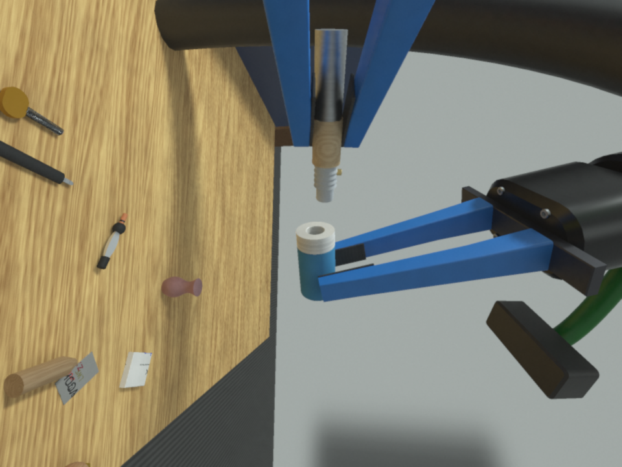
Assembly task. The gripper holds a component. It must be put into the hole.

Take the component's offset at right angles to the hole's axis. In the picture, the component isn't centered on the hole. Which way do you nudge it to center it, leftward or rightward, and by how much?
Leftward, 6 mm
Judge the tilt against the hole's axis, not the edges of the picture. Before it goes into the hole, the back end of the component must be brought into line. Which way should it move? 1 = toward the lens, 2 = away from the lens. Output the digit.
2
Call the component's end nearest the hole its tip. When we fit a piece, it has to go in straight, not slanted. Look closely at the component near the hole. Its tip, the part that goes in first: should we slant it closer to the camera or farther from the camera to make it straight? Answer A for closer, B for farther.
A
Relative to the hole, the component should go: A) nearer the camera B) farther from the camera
A
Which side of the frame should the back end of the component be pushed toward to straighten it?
Left
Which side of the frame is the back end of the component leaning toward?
Right
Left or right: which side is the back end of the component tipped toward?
Right
